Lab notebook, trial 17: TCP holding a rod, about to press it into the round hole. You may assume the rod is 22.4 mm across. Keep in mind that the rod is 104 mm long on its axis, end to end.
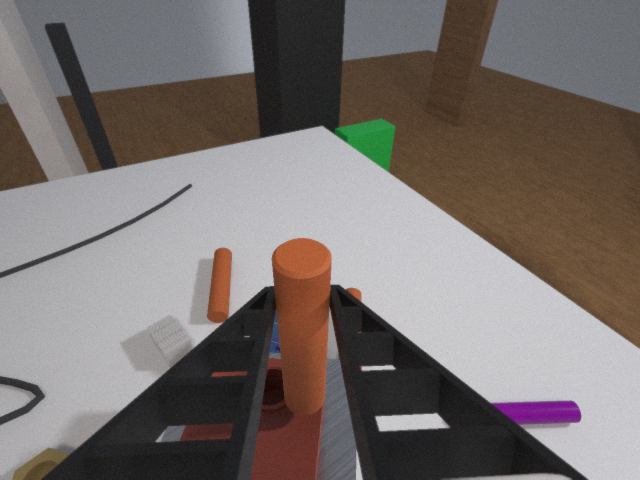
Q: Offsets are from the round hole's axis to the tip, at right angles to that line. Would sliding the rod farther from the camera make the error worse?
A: No
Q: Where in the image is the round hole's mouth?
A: (271, 385)
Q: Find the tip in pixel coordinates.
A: (304, 396)
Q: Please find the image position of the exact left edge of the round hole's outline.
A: (251, 387)
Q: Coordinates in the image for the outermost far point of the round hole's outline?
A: (270, 368)
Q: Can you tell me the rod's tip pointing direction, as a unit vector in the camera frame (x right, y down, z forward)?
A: [-0.02, 0.77, 0.63]
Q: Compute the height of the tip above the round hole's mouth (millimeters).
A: 7.2
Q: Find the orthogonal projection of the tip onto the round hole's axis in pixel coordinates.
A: (270, 378)
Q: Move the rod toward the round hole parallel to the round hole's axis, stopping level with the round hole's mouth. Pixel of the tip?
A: (304, 402)
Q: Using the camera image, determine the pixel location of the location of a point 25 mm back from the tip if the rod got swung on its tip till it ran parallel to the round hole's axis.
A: (304, 371)
